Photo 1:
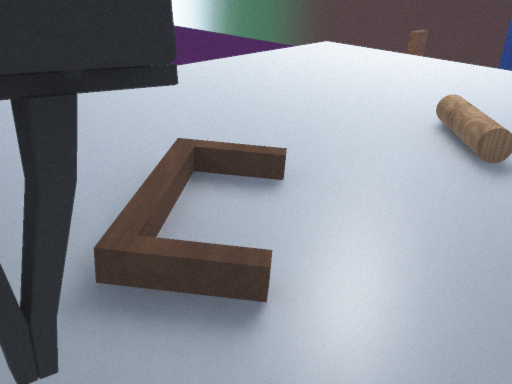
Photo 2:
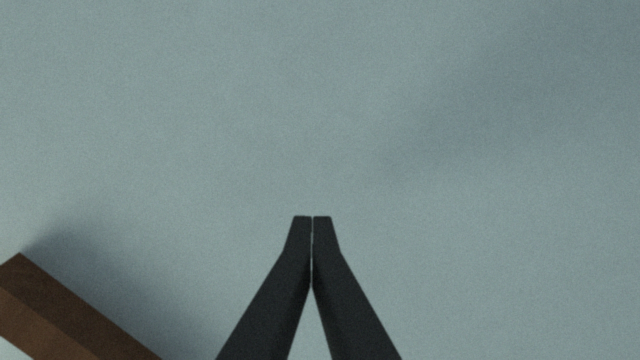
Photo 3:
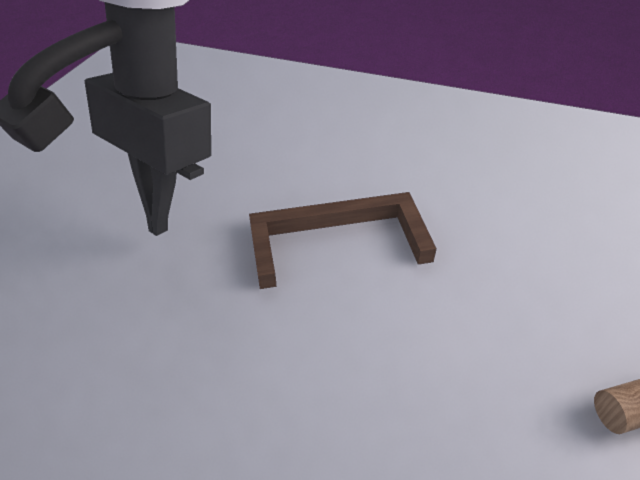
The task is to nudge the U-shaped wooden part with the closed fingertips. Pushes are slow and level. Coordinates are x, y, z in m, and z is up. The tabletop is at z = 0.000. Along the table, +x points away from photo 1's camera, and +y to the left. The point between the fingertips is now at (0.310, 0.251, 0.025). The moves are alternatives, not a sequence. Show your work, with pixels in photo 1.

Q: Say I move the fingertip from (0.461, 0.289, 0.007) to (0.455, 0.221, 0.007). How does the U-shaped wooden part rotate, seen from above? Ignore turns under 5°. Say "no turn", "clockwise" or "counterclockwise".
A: Center of mass: (187, 198)
Path: (72, 196) to (193, 208)
Looking along the push, its line passes 0.009 m right of the center of mass.
Pushing on the right turns it counterclockwise.
Answer: counterclockwise

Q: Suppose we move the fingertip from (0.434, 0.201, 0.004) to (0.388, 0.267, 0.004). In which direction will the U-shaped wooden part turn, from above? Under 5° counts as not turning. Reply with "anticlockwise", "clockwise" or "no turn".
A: Center of mass: (187, 198)
Path: (228, 233) to (70, 276)
Looking along the push, its line passes 0.038 m left of the center of mass.
Pushing on the left turns it clockwise.
Answer: clockwise

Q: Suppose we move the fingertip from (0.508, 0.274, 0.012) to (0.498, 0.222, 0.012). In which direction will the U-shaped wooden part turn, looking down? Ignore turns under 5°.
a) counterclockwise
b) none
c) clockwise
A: Center of mass: (187, 198)
Path: (118, 160) to (200, 171)
Looking along the push, its line passes 0.035 m left of the center of mass.
Pushing on the left turns it clockwise.
Answer: c

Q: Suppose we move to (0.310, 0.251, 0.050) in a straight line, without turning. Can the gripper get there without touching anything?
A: Path of the gripper's tip: (33, 369) to (23, 295)
Height above the table: 0.025 m to 0.050 m
Nothing is in the way.
Answer: Yes

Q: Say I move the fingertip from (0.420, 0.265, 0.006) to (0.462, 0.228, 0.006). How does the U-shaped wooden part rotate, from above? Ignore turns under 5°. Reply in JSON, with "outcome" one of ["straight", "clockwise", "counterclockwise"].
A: Center of mass: (187, 198)
Path: (94, 235) to (182, 202)
Looking along the push, its line passes 0.001 m left of the center of mass.
The fingertip meets that side 54° from head-on, so it slides along it, and the force ends up right of the center of mass.
That turns it counterclockwise.
Answer: {"outcome": "counterclockwise"}

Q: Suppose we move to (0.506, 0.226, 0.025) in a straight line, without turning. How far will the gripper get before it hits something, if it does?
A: Path of the gripper's tip: (33, 369) to (194, 146)
Height above the table: 0.025 m to 0.025 m
Nothing is in the way.
Answer: All the way
